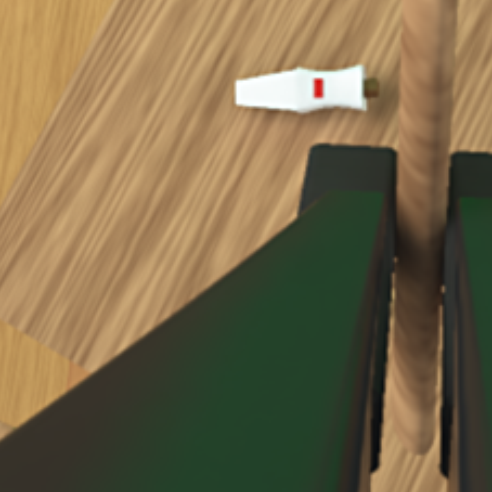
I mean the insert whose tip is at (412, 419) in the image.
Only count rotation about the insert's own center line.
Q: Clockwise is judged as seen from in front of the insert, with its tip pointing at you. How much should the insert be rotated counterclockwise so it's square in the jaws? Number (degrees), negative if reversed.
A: +16
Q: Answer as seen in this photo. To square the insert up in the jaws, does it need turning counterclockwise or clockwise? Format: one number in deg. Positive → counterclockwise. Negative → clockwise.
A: -16
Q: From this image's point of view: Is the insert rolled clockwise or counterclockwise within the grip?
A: counterclockwise
